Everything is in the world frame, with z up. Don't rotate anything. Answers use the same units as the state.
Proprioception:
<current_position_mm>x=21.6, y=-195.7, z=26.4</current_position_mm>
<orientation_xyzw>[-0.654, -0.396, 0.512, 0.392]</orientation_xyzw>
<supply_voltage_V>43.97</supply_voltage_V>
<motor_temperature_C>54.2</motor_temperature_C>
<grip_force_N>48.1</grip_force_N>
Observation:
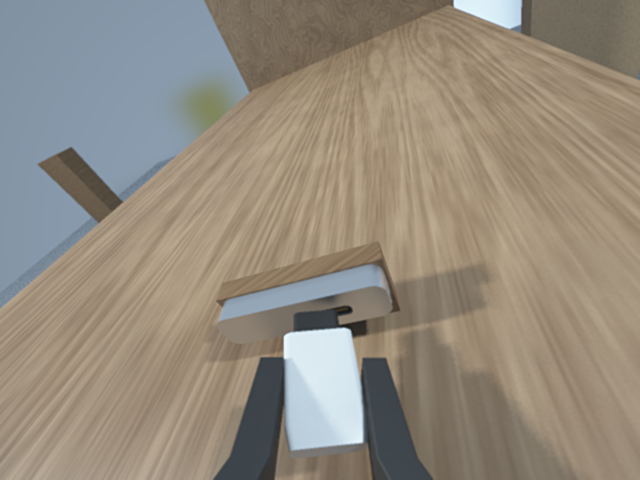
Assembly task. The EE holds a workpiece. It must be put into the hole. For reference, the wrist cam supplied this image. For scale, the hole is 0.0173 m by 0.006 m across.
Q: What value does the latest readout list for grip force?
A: 48.1 N

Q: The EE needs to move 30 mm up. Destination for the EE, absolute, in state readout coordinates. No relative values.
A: x=21.6, y=-195.7, z=56.4
